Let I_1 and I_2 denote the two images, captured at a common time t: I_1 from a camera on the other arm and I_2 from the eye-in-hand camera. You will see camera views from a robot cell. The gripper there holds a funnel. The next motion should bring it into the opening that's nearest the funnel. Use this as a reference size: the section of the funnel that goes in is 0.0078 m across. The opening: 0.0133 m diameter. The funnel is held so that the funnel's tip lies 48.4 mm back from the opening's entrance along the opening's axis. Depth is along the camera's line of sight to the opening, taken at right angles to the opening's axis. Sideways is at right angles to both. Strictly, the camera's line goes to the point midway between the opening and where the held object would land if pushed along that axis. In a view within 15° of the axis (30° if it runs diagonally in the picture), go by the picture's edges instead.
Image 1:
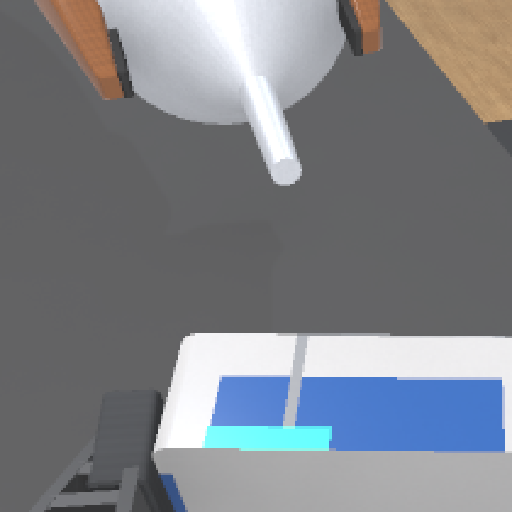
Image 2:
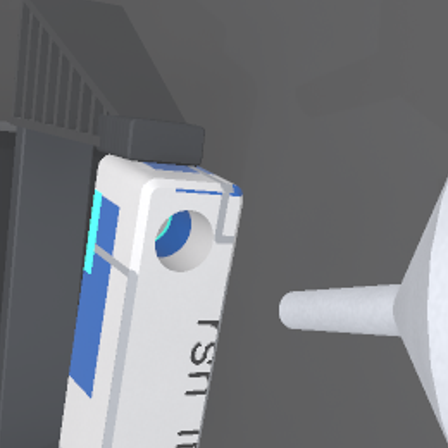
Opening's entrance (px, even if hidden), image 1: [266, 370]
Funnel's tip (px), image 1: [286, 171]
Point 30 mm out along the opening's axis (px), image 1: [288, 249]
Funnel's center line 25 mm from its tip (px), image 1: [261, 104]
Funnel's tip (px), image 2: [294, 310]
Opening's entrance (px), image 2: [184, 241]
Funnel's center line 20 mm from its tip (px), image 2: [369, 310]
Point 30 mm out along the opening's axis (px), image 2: [257, 287]
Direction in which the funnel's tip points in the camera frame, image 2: [-0.58, 0.00, 0.81]
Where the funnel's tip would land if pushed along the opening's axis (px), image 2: [169, 230]
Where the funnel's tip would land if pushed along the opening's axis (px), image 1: [249, 355]
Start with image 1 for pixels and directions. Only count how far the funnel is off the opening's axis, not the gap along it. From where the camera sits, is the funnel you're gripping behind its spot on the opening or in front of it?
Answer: In front
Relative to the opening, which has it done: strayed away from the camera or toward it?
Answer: toward
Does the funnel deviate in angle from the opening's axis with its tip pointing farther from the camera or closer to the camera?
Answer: Closer
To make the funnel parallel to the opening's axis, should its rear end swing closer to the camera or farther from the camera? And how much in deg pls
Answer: 6° closer
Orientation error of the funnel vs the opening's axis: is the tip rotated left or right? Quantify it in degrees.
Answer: 18° right
